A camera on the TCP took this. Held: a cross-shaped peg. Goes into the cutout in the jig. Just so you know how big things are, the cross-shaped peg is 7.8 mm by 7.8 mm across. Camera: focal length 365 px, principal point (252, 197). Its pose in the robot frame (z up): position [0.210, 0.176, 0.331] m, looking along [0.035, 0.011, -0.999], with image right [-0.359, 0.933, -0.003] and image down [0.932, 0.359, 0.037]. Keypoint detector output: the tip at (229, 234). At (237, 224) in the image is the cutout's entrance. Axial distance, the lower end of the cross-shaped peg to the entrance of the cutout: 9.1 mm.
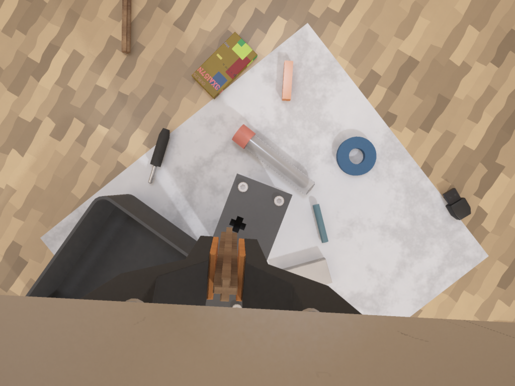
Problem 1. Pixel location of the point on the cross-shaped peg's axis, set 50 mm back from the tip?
(226, 270)
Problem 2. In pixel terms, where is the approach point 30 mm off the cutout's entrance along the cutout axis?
(234, 232)
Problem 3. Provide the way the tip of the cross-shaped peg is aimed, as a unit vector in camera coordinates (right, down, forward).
[-0.05, -0.16, 0.99]
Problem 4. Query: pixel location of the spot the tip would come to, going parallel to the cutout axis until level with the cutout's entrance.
(230, 232)
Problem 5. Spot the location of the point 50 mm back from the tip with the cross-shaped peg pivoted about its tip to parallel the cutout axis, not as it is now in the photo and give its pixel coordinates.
(219, 254)
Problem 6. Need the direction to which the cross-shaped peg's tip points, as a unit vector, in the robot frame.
[-0.10, -0.09, -0.99]
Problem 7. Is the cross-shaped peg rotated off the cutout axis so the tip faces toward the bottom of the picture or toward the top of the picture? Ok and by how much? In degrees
Up, 7°
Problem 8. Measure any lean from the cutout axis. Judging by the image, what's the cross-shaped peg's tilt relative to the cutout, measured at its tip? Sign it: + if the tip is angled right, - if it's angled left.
-3°
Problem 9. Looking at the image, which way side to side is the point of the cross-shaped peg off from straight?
Left
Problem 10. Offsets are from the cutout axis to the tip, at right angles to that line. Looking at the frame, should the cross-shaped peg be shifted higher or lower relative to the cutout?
Higher
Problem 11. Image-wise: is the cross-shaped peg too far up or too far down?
Too far down
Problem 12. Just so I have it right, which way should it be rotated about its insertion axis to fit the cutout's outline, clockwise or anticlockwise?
Clockwise
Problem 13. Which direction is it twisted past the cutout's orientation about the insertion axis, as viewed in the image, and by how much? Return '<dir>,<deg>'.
counterclockwise,17
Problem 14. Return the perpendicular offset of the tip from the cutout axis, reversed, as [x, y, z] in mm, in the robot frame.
[-5.2, 2.2, 0.0]
